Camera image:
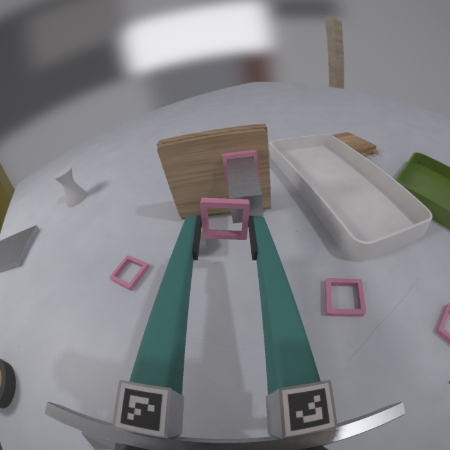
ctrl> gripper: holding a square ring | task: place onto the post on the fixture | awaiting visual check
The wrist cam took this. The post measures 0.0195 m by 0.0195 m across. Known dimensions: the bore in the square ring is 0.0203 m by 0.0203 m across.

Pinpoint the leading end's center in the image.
(225, 217)

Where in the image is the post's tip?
(247, 209)

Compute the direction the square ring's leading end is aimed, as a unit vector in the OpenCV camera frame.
[0.06, -0.65, 0.76]

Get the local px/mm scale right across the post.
1.7

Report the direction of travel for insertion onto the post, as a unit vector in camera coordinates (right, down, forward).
[0.00, -0.66, 0.75]

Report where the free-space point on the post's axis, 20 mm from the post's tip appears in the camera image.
(249, 232)

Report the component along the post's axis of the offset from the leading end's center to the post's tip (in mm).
4.0 mm

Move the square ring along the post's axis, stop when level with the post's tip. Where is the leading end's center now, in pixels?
(225, 213)

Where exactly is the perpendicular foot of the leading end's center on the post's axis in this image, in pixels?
(247, 213)

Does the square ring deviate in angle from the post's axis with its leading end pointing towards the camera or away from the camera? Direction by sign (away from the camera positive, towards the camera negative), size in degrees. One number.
2

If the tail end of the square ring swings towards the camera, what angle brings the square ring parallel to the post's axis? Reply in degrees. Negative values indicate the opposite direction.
-2

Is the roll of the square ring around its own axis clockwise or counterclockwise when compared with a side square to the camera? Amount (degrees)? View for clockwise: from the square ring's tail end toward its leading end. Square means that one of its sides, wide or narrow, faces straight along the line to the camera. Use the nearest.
Counterclockwise, 4 deg

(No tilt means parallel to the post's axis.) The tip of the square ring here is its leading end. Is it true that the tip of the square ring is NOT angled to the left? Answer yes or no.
yes

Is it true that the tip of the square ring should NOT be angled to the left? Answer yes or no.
no

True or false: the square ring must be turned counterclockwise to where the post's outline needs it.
True

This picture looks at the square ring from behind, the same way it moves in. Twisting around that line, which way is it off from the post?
Clockwise.
